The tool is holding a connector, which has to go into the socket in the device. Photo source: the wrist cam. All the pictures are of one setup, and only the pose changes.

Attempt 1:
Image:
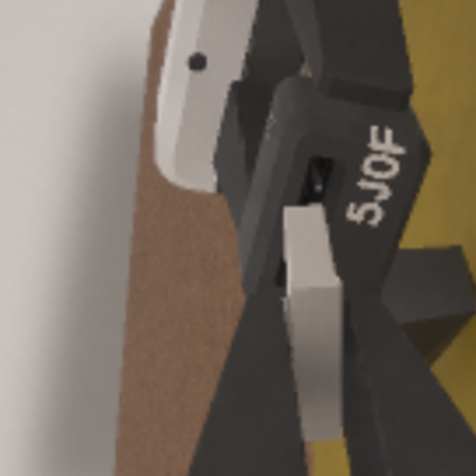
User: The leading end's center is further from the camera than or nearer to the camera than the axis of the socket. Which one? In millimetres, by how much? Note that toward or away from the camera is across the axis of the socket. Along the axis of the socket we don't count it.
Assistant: 0.2 mm further
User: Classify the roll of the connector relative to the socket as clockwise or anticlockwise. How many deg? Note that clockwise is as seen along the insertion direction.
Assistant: 16° anticlockwise
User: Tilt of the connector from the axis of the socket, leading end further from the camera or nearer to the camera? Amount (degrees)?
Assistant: 2° further
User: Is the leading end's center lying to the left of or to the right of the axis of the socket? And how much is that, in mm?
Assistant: 2.0 mm left
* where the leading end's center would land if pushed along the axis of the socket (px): (297, 229)
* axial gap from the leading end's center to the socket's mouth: 12.1 mm

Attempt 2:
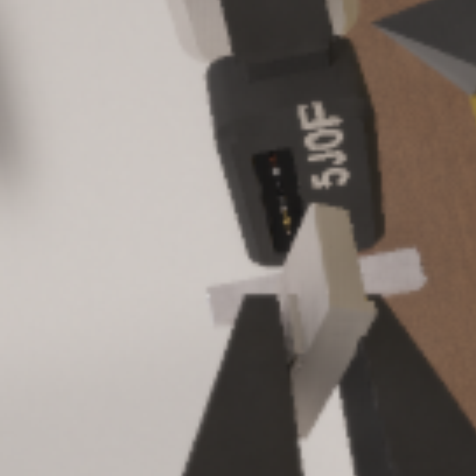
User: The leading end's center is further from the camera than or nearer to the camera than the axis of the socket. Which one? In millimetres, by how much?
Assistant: 1.7 mm nearer
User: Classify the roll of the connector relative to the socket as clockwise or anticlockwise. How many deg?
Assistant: 27° clockwise
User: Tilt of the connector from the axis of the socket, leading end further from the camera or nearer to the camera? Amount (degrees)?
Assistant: 11° further
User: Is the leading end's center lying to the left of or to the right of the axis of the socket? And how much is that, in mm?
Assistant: 1.0 mm right
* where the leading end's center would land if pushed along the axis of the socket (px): (287, 196)
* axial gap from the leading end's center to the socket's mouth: 13.7 mm

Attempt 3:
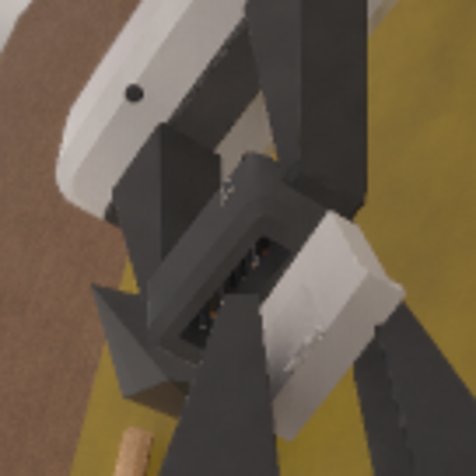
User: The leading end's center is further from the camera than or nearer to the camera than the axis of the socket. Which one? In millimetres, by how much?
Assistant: 10.7 mm nearer
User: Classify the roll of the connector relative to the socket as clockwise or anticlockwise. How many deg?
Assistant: 2° anticlockwise
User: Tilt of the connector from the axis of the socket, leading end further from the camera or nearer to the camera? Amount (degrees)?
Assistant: 7° further
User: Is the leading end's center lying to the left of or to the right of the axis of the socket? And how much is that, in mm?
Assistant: 9.9 mm right
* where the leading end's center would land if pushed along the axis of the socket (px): (288, 234)
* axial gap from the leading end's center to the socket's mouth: 13.2 mm

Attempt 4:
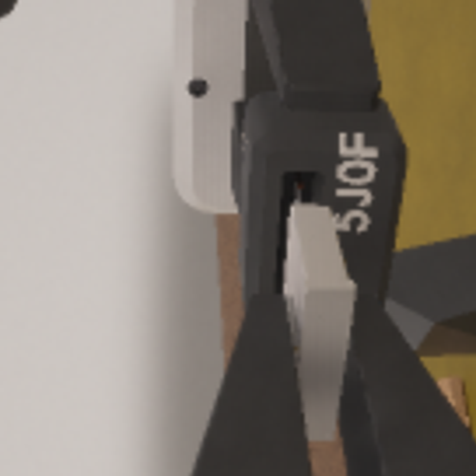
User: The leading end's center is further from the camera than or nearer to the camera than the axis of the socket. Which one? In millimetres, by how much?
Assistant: 0.0 mm
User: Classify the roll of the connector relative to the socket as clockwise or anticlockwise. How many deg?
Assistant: 0°
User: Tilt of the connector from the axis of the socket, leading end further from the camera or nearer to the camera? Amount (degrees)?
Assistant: 0°
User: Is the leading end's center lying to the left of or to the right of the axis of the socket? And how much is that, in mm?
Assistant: 0.0 mm
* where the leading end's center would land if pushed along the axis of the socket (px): (297, 242)
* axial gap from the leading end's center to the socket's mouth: 8.6 mm

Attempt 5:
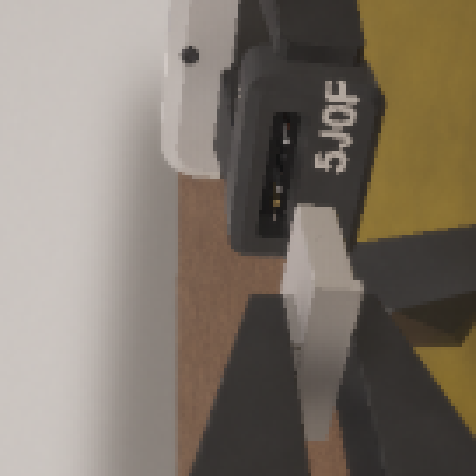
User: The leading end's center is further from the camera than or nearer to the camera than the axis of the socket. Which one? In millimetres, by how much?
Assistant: 0.1 mm further
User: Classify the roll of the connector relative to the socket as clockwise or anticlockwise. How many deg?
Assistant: 0°
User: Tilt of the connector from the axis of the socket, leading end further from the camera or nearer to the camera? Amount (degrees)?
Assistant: 0°
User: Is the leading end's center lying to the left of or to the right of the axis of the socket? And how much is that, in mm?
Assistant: 0.2 mm right
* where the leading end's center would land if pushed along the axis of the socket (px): (283, 177)
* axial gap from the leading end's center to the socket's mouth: 28.8 mm
